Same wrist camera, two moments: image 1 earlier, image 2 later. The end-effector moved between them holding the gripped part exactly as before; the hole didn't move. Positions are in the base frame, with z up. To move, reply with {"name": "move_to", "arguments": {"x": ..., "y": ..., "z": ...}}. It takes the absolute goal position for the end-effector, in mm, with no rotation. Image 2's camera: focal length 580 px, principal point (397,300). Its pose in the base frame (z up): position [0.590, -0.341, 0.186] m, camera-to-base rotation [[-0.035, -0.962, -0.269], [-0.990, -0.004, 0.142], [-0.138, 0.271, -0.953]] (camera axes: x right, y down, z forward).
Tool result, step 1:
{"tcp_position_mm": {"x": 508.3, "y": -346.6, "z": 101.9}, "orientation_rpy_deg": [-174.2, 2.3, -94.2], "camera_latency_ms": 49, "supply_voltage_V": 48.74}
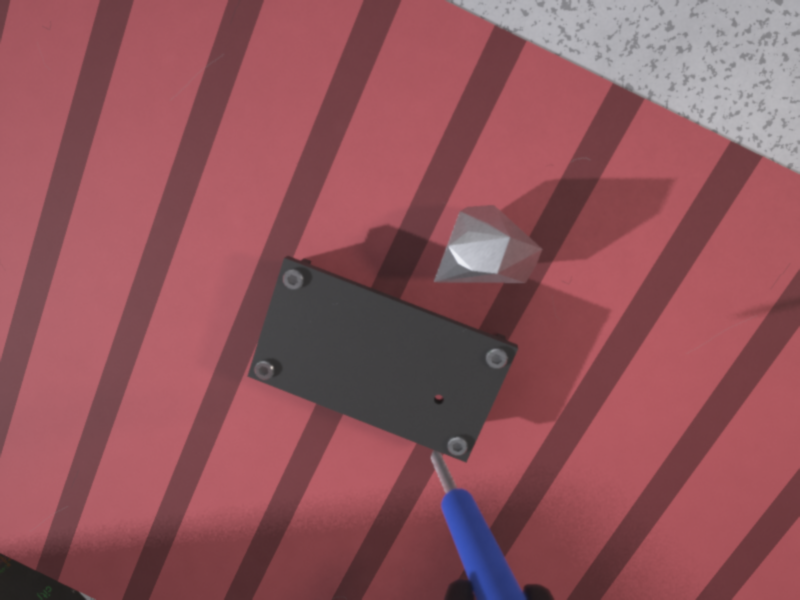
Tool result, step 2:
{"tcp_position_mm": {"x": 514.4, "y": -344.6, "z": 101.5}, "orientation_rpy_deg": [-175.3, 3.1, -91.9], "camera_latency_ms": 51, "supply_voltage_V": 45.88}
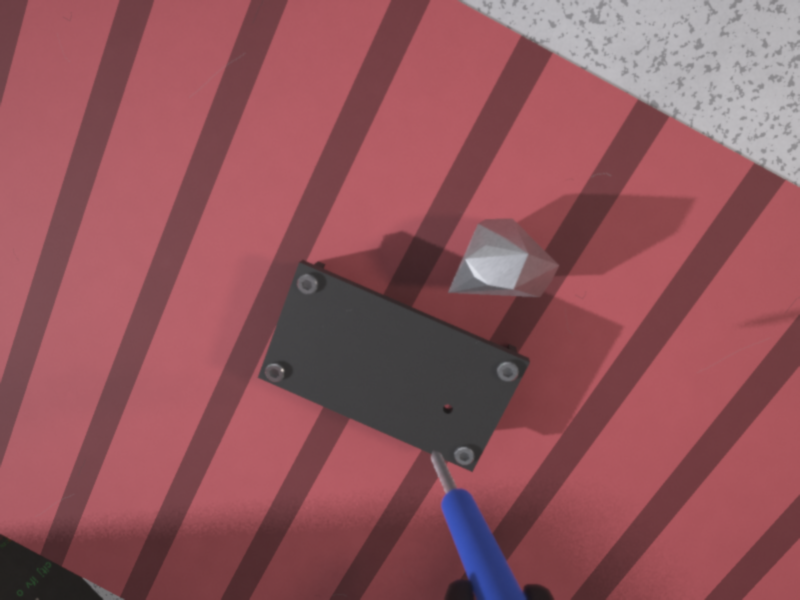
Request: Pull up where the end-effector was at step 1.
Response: {"x": 508.3, "y": -346.6, "z": 101.9}

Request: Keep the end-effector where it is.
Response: {"name": "move_to", "arguments": {"x": 514.4, "y": -344.6, "z": 101.5}}

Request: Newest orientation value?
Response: [-175.3, 3.1, -91.9]
